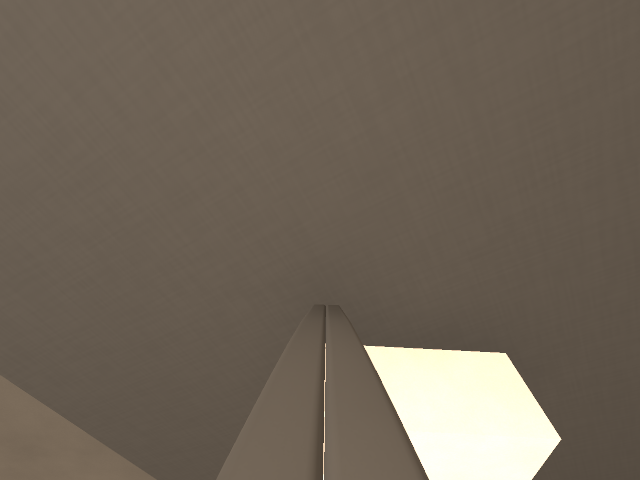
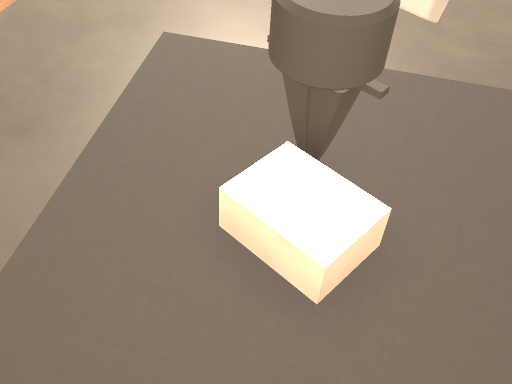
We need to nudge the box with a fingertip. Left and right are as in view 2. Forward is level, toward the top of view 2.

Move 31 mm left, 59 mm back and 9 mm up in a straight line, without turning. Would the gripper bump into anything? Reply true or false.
true
